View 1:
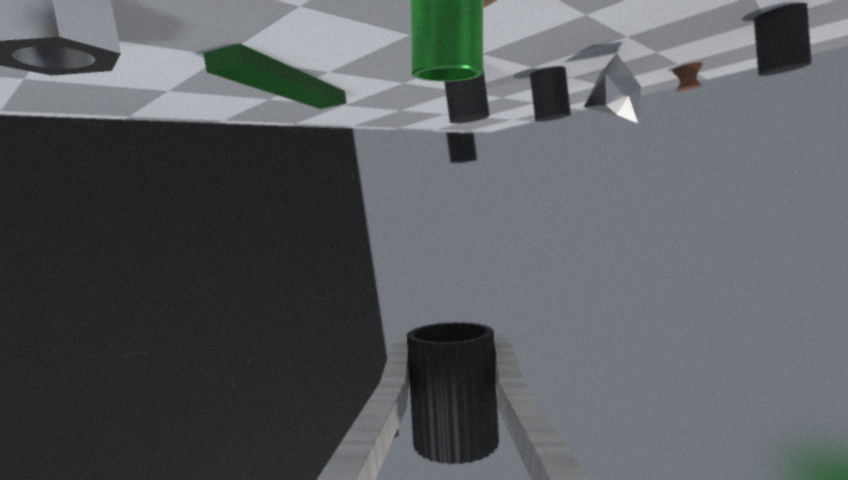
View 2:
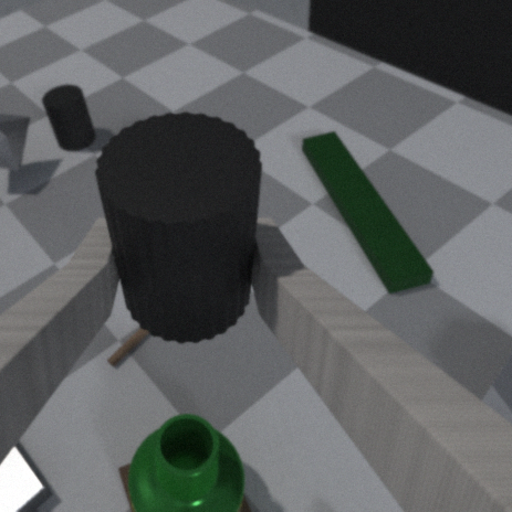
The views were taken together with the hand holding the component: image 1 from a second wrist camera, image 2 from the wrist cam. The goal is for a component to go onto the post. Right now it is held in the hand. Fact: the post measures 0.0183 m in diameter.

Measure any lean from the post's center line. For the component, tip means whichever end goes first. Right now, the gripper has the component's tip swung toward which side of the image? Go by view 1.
Left

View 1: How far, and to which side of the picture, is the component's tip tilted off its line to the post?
2° to the left

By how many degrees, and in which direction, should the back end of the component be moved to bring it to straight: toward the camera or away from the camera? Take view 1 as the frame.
4°, away from the camera
